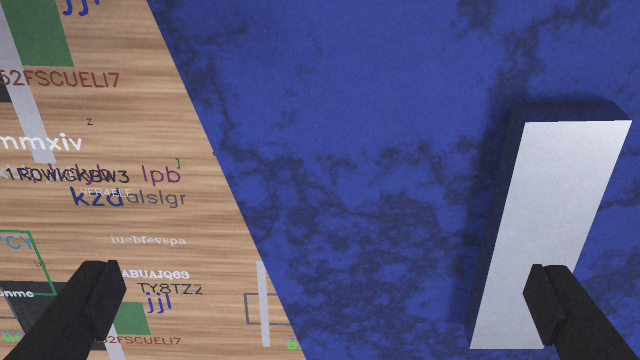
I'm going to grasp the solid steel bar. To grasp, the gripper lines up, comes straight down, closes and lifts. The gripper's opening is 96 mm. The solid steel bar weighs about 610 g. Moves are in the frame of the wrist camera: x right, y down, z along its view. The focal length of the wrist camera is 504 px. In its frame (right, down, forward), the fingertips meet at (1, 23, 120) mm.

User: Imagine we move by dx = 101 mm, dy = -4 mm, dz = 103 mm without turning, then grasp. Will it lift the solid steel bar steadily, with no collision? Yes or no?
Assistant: Yes
